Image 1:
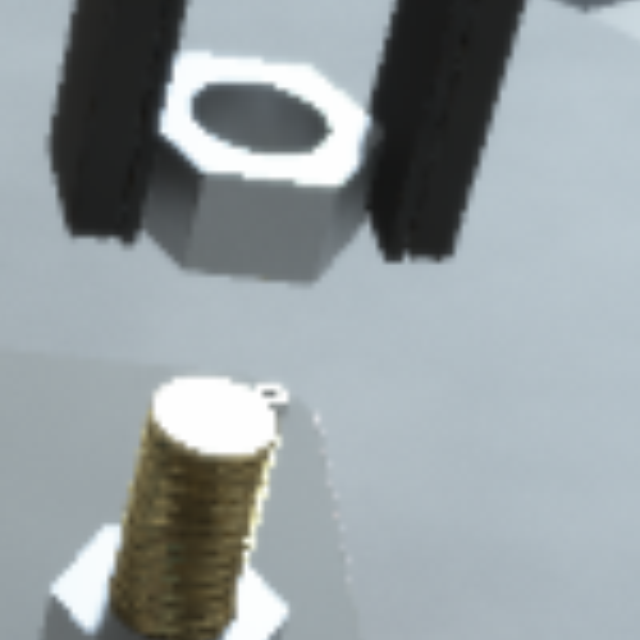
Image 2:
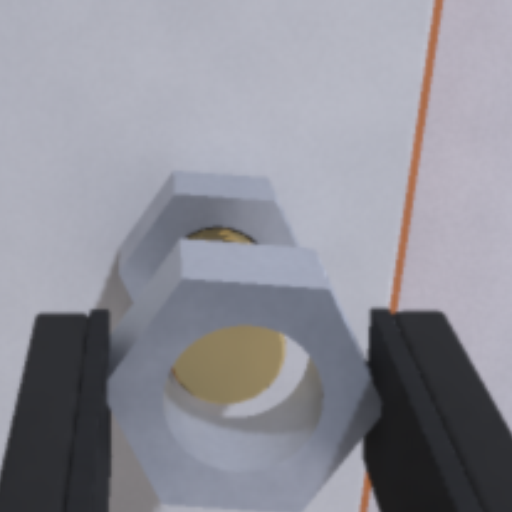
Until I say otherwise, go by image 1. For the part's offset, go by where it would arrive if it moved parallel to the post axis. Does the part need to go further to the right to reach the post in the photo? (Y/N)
Y

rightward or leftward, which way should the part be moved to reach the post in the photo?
rightward

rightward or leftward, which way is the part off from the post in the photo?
leftward

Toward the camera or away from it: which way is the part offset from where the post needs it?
Away
